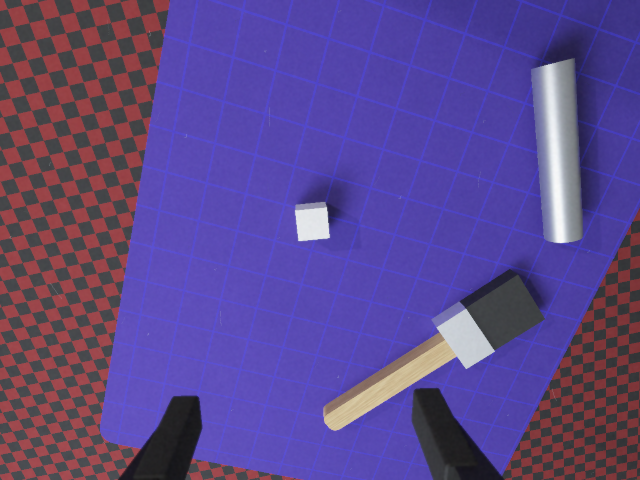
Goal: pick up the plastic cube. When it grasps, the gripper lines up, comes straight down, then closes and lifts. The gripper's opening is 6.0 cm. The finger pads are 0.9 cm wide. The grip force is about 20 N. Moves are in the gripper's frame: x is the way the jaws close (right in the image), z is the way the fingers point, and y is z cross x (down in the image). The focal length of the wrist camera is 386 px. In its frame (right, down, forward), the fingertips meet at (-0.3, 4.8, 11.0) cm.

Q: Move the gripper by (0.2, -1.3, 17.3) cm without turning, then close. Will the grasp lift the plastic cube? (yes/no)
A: yes

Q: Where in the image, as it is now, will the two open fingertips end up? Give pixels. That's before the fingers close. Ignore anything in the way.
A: (264, 223) and (349, 222)
